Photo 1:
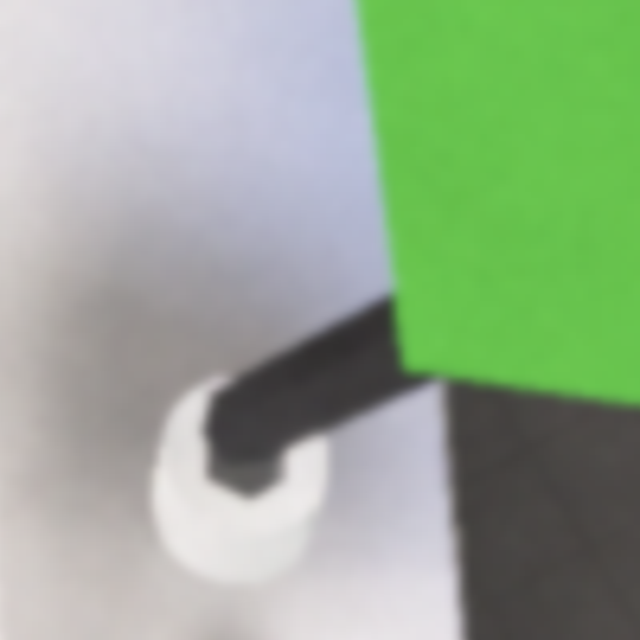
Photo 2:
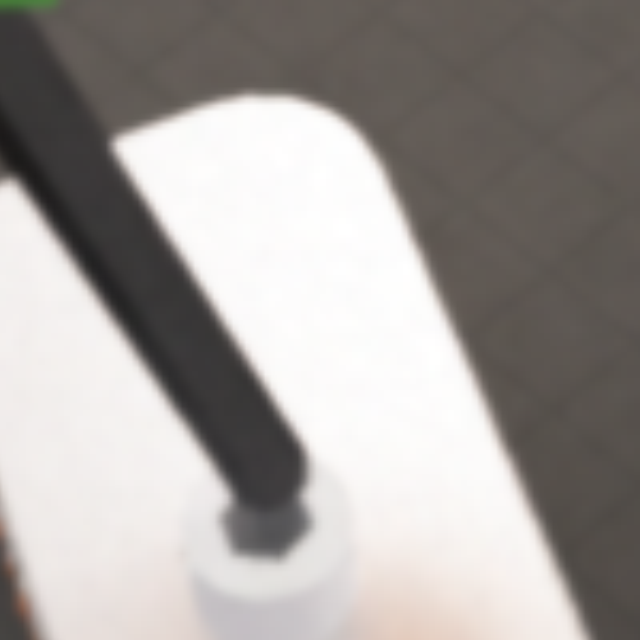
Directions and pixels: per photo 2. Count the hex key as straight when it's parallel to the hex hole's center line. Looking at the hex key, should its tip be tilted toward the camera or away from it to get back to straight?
away
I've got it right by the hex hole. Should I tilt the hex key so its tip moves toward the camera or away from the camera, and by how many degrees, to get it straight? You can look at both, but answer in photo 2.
Tip away from the camera, 11°
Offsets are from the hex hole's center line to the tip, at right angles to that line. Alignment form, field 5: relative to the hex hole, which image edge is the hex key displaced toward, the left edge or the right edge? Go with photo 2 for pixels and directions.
Right edge
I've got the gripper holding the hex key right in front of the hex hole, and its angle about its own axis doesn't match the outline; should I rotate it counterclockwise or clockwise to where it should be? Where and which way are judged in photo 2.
Rotate it 15° counterclockwise.
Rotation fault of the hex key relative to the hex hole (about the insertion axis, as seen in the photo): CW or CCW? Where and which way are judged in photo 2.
CW
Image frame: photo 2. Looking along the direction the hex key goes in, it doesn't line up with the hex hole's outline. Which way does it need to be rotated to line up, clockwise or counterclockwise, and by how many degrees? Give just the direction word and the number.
counterclockwise 15
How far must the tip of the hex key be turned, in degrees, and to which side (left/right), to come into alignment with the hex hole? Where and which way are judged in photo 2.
18 degrees, left
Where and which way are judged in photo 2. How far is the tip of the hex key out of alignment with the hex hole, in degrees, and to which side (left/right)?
18 degrees, right
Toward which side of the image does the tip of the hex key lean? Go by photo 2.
Right
